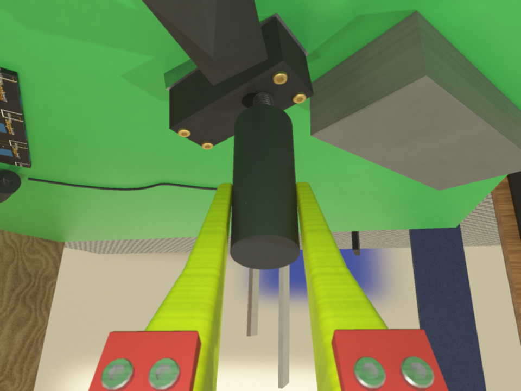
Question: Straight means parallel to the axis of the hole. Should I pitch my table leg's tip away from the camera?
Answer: No.

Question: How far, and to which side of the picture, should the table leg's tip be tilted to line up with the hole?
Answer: 4° to the left

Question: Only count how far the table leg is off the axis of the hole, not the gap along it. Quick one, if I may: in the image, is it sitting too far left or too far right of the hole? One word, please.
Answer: right

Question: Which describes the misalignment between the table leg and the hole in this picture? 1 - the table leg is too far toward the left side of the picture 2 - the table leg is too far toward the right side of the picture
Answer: 2
